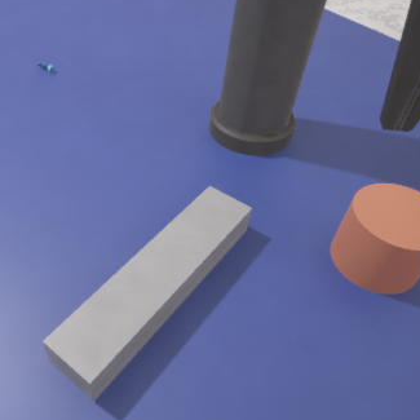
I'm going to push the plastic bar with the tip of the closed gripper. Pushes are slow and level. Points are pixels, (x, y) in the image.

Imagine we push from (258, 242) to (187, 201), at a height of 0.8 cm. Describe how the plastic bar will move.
It slides, and turns counterclockwise by about 30° (seen from above).
